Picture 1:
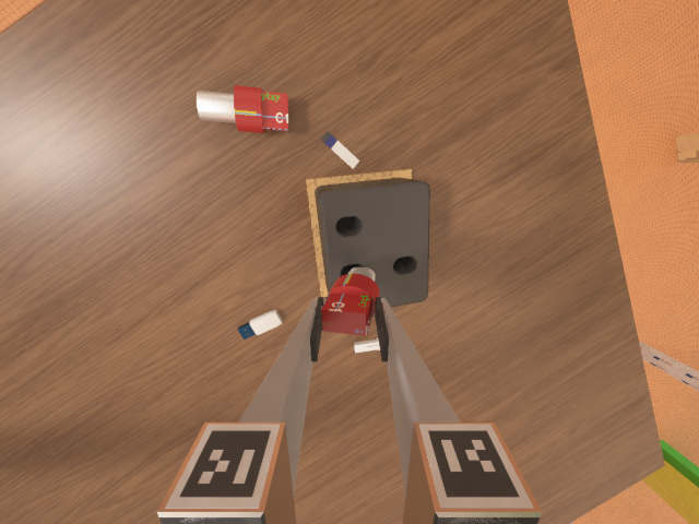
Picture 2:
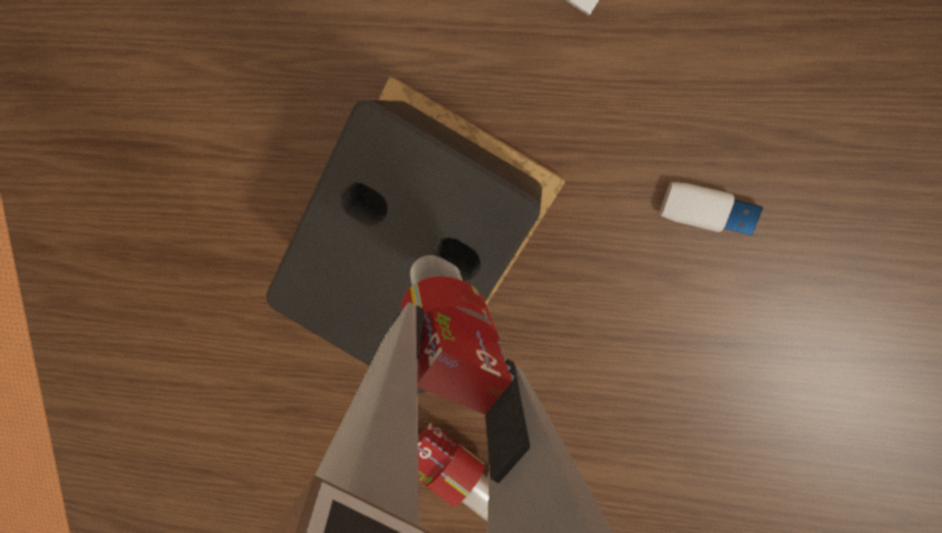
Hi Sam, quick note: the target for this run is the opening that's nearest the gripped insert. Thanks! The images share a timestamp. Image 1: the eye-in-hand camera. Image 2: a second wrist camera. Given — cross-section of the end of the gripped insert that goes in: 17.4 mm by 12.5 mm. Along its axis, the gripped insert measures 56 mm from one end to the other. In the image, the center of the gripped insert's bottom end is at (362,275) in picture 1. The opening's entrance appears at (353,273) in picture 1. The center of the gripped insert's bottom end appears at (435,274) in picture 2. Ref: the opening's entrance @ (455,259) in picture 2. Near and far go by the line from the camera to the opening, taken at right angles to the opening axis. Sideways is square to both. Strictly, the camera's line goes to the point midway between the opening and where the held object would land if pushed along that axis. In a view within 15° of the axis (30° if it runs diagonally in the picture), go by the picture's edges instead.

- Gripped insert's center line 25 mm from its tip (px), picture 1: (355,293)
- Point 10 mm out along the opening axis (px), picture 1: (356,278)
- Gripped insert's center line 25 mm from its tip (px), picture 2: (446,315)
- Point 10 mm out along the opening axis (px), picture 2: (450,267)
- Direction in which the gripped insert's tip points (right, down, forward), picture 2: [-0.16, -0.46, 0.87]
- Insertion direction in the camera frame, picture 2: [0.17, -0.28, 0.95]
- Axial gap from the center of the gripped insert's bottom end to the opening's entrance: 14.5 mm
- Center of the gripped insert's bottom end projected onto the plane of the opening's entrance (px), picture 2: (443,262)
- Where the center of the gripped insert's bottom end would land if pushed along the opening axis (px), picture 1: (357,268)

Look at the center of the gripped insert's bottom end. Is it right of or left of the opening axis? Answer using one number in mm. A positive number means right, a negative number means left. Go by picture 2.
-4.5

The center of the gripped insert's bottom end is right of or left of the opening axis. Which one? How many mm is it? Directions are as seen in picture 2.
4.5 mm left

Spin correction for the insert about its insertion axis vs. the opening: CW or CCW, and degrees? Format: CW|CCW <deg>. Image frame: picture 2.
CCW 4

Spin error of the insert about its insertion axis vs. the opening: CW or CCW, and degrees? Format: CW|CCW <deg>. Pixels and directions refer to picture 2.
CW 4

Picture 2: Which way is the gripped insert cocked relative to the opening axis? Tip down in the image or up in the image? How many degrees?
11° up

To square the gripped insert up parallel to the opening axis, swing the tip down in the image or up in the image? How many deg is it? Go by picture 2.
11° down

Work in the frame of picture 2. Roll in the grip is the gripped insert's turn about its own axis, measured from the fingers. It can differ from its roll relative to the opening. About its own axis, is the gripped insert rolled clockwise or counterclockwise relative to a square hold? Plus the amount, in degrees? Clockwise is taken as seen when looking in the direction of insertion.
1° counterclockwise

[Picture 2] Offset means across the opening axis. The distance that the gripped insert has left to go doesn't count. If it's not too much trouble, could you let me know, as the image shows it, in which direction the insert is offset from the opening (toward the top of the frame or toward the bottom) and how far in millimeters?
Toward the bottom of the frame, 1.4 mm

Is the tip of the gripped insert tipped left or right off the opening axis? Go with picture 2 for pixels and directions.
Left

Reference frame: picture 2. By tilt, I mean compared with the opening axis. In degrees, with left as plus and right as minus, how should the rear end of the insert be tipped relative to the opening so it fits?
+18°
